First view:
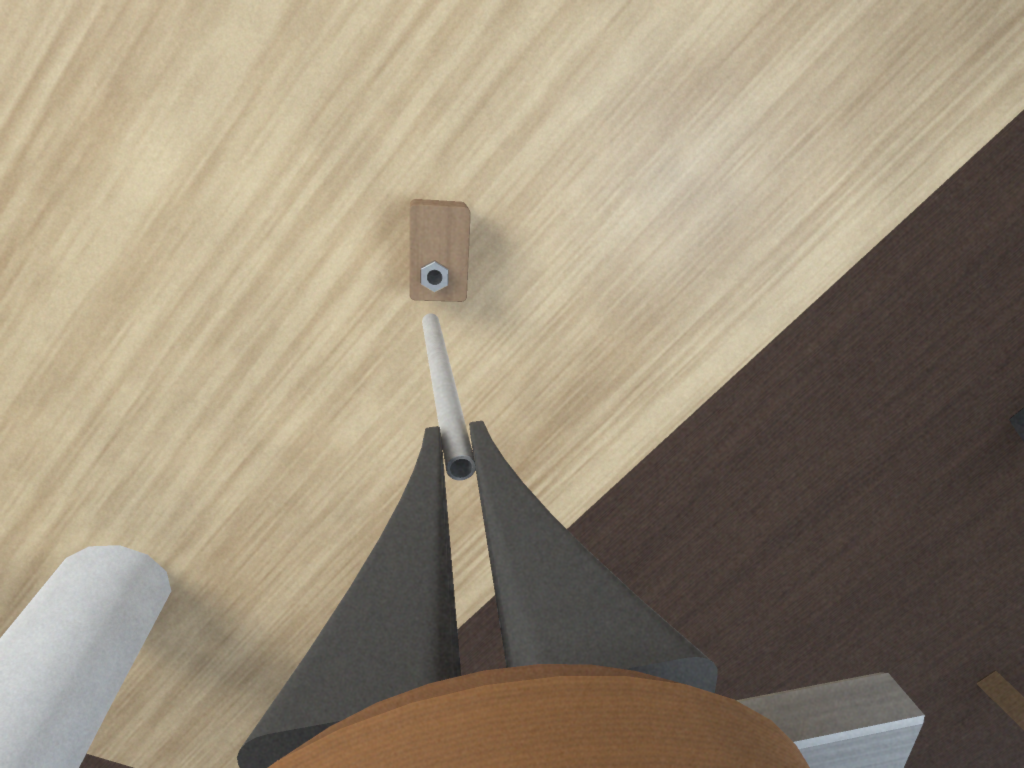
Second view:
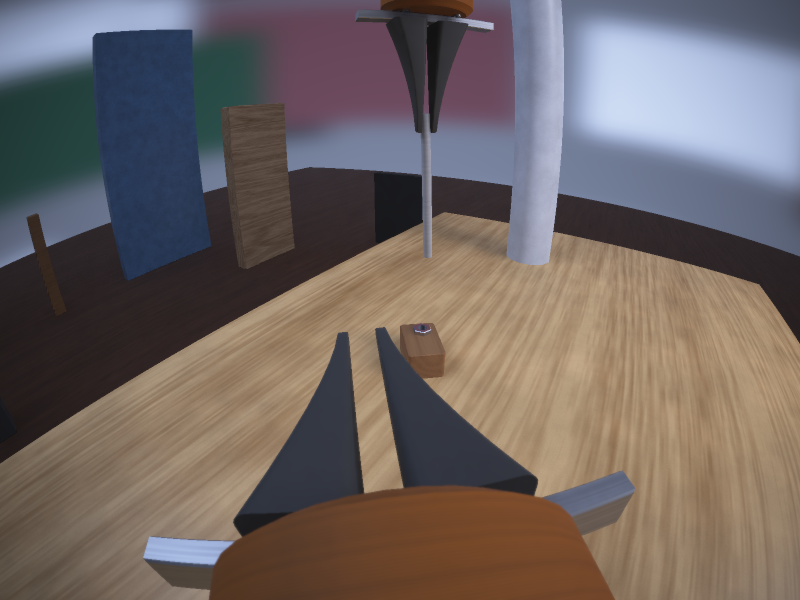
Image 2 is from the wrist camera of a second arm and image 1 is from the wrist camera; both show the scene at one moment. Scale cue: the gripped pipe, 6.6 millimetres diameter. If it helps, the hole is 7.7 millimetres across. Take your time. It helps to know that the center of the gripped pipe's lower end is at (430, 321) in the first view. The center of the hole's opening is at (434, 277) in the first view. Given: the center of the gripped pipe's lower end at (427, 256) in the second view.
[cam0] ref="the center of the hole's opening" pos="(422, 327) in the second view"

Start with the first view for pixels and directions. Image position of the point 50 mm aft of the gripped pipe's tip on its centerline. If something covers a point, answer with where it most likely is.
(440, 371)
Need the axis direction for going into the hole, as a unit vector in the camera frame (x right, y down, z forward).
[-0.15, -0.42, 0.89]
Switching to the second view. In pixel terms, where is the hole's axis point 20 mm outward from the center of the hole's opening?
(423, 305)
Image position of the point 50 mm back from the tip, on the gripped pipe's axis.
(426, 190)
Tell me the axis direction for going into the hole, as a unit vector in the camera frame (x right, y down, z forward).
[0.00, 0.89, 0.46]
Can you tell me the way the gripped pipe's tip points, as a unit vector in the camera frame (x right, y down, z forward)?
[0.04, 0.88, 0.48]
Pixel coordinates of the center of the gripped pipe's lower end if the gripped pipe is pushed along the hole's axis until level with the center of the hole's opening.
(425, 325)
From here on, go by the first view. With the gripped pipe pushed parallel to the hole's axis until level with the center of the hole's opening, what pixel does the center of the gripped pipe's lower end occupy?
(428, 282)
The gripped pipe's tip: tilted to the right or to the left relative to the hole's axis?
left
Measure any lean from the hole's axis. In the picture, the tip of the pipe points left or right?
left
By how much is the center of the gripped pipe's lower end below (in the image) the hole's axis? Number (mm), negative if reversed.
2
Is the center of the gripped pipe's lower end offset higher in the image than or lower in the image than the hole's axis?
lower
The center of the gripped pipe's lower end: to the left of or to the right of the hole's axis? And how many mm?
left, 3 mm
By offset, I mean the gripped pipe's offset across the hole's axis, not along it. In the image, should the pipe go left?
No
